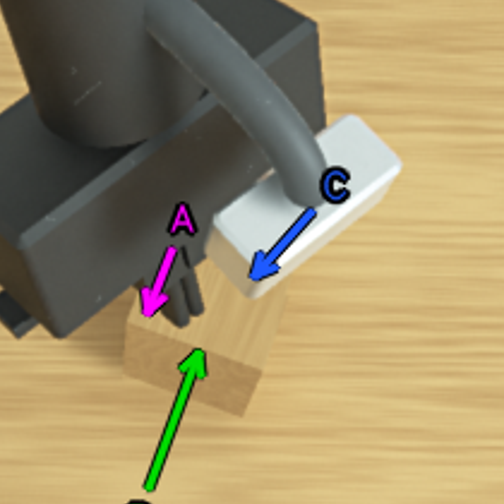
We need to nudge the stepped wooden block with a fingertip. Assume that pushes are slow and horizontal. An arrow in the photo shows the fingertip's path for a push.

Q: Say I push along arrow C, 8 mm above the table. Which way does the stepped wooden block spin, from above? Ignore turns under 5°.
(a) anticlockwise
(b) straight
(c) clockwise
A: b
